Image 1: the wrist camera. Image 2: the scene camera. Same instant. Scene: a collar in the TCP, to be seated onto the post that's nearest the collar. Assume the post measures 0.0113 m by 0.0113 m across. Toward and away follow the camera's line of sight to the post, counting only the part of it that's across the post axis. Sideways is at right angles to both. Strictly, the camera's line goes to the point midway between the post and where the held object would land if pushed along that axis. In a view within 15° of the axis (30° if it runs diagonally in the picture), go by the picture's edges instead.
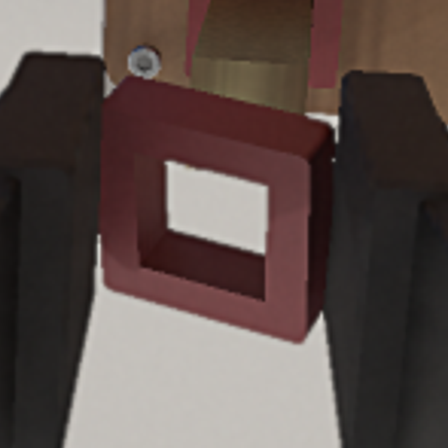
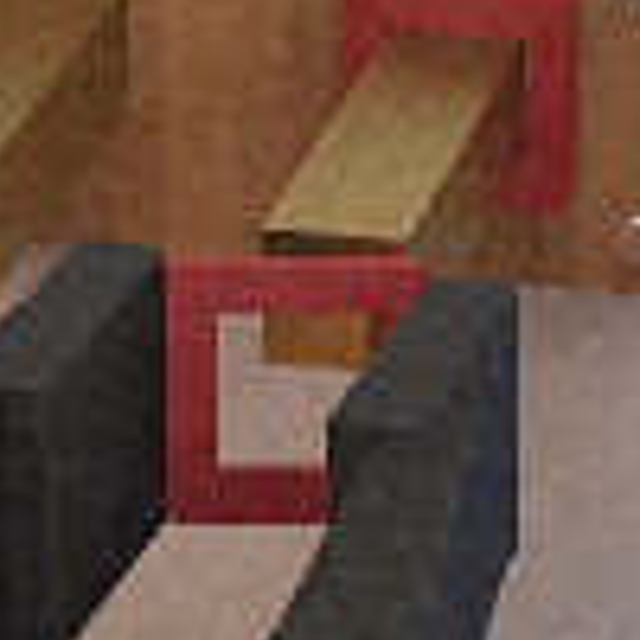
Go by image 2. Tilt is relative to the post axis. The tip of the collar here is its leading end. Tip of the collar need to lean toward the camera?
Yes

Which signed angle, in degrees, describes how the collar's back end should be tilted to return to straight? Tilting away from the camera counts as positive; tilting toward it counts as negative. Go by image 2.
+24.6°

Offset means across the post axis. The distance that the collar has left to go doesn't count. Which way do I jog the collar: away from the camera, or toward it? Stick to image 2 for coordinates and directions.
away

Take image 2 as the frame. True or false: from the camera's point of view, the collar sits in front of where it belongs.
True

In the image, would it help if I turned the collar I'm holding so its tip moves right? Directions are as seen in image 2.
Yes
